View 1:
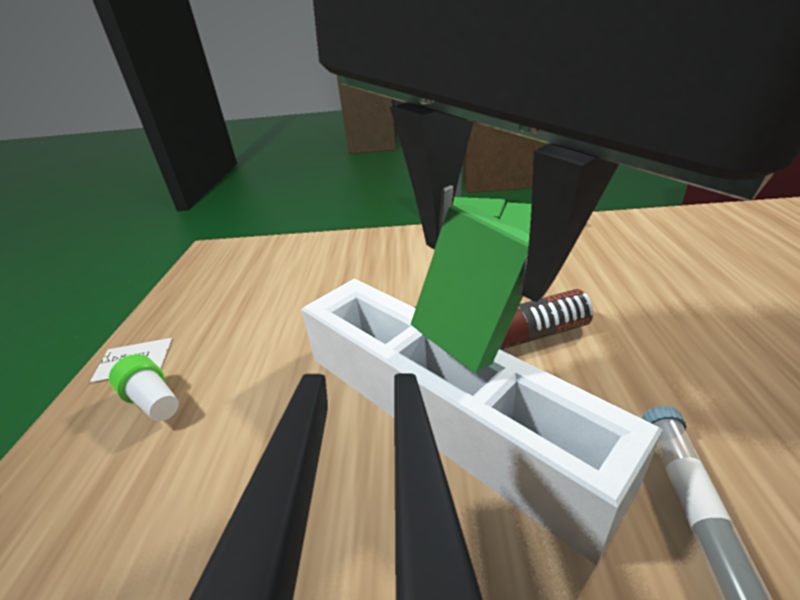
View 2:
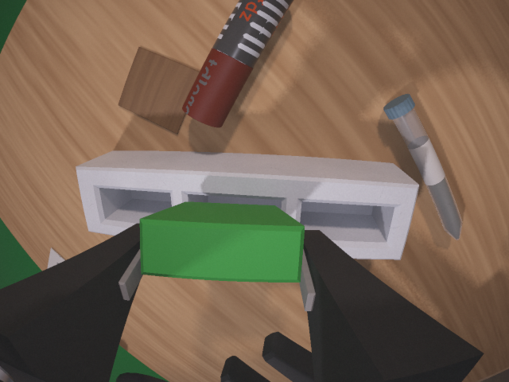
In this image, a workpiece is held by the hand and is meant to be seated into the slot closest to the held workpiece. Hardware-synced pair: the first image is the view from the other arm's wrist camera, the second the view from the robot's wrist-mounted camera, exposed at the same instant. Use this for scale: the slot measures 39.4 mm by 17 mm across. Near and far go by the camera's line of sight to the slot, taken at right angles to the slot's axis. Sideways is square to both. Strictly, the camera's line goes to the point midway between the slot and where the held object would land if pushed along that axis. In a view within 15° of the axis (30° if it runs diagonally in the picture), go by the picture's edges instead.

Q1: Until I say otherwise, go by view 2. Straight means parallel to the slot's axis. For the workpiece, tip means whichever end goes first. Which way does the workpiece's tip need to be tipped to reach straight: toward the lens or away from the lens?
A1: Toward the lens, by 21°.
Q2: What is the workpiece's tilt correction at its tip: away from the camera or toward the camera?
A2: The tip needs 21° toward the camera.
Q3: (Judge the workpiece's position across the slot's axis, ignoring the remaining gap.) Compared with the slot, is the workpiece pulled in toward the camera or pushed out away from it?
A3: Pulled in
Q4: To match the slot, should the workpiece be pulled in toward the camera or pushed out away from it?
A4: Pushed out
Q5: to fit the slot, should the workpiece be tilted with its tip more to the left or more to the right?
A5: right
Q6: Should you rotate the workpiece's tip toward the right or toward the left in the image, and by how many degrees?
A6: Toward the right, 2°
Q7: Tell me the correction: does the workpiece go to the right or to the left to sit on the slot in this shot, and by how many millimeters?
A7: To the right, 0.8 millimeters
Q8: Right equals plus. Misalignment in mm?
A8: -0.8 mm
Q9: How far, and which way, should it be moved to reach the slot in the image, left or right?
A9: 0.8 mm right
